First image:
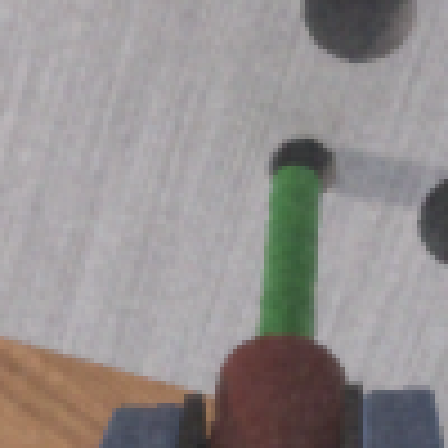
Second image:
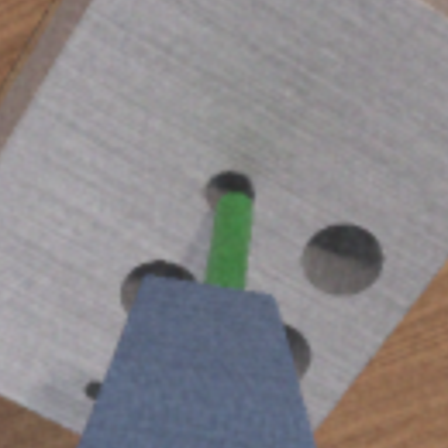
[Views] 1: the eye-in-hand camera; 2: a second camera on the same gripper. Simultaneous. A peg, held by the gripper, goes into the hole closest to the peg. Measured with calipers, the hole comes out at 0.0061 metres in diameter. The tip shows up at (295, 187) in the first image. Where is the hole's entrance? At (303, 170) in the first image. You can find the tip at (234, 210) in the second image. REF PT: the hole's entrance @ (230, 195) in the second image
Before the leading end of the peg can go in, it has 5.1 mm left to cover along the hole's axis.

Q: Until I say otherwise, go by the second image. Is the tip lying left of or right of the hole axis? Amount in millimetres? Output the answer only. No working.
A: right, 0.6 mm
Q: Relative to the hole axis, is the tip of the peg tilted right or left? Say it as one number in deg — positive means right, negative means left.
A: 3
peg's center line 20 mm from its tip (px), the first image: (288, 295)
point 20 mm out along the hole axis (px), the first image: (298, 264)
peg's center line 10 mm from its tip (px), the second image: (230, 245)
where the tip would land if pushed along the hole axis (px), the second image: (235, 192)
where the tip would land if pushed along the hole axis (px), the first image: (297, 165)
